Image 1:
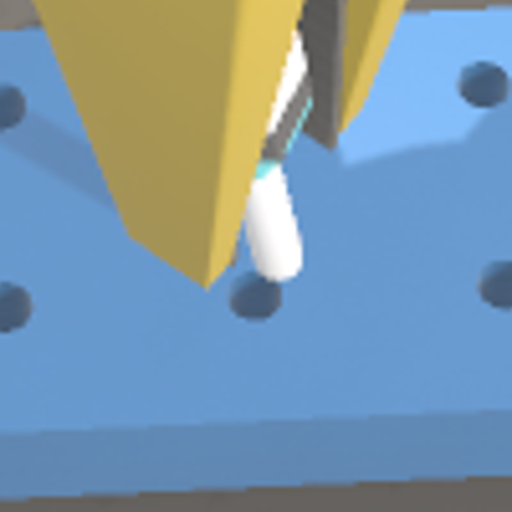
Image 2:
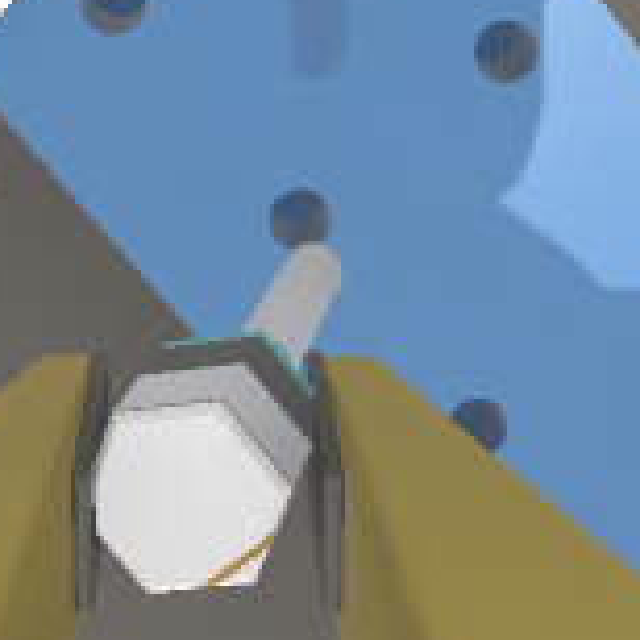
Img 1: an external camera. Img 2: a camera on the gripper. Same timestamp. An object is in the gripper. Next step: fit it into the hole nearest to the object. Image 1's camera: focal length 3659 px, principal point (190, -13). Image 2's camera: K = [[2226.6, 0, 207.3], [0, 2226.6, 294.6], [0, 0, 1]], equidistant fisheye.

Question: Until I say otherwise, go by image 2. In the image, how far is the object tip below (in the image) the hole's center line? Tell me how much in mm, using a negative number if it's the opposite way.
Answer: 2.0

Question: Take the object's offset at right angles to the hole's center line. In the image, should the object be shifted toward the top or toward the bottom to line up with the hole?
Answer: Toward the top

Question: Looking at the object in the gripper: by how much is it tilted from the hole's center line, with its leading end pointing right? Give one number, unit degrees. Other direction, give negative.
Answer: 11

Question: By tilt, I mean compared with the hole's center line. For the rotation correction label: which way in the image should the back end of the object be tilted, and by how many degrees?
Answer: Right, 11°
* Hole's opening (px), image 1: (255, 295)
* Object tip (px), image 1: (278, 256)
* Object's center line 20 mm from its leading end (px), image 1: (257, 180)
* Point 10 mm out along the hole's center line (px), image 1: (256, 244)
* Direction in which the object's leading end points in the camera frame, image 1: [0.11, 0.39, 0.91]
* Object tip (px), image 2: (313, 271)
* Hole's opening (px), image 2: (300, 220)
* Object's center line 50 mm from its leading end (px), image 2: (188, 490)
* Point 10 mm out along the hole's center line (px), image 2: (305, 249)
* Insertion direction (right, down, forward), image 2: [0.00, -0.25, 0.97]
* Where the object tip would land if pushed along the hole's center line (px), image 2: (308, 244)
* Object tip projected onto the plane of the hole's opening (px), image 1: (276, 302)
